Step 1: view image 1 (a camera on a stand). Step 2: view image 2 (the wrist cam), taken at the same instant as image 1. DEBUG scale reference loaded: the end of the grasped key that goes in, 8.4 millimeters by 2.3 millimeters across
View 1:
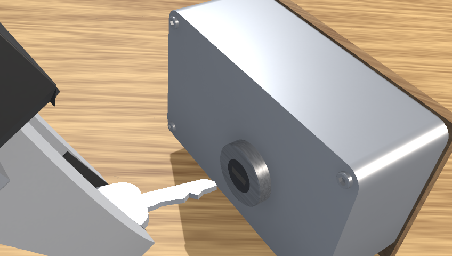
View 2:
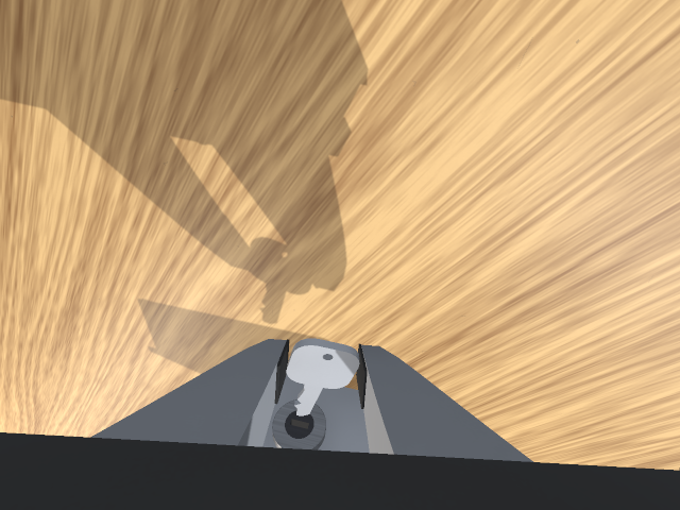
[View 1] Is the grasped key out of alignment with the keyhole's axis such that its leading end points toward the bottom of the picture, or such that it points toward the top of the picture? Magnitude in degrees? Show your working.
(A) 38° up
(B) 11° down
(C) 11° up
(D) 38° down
Leading end at [215, 185]
30 mm back along its center line: [139, 204]
If it were straight, that would be at [146, 217]
The difference has a component of 15.4 px toward the top of the picture
At about 2.77 px/mm, that's 15.4 / 2.77 = 5.6 mm
Its back end leans asin(5.6 / 30) = 11° that way, so its leading end points toward the bottom of the picture
Answer: B
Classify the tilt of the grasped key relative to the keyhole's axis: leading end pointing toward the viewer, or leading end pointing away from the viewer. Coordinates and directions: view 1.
toward
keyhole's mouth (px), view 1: [238, 176]
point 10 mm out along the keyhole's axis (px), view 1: [217, 185]
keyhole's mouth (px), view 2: [299, 423]
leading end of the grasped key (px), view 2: [299, 413]
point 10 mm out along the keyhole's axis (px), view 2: [299, 413]
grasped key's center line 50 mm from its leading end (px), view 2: [328, 352]
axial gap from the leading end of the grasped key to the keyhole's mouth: 11.1 mm
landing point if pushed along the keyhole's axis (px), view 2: [299, 425]
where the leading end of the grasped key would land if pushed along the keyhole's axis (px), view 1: [238, 174]
